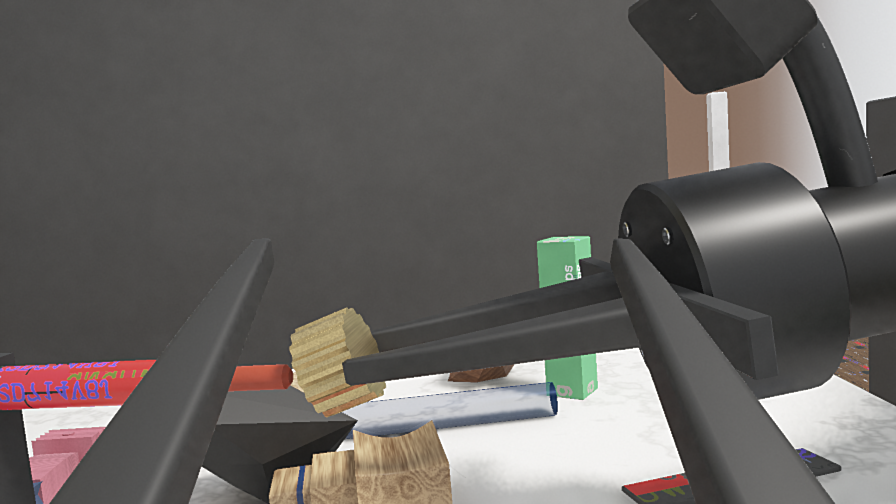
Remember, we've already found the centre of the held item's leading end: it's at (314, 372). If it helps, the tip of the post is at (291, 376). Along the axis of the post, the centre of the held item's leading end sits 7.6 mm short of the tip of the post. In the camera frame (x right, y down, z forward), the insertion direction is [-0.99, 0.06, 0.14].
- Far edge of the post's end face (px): (293, 376)
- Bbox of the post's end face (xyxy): [288, 369, 293, 383]
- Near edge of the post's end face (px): (288, 376)
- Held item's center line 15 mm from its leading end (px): (357, 354)
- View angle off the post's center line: 70°
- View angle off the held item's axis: 68°
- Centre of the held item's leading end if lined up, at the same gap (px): (314, 375)
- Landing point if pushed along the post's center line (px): (291, 372)
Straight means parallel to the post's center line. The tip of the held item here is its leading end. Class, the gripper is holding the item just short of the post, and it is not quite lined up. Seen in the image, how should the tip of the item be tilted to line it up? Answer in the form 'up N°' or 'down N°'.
up 19°
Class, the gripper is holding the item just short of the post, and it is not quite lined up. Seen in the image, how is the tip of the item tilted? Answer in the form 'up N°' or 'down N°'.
down 19°
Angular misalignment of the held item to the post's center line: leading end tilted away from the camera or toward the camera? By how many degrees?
Away, 5°
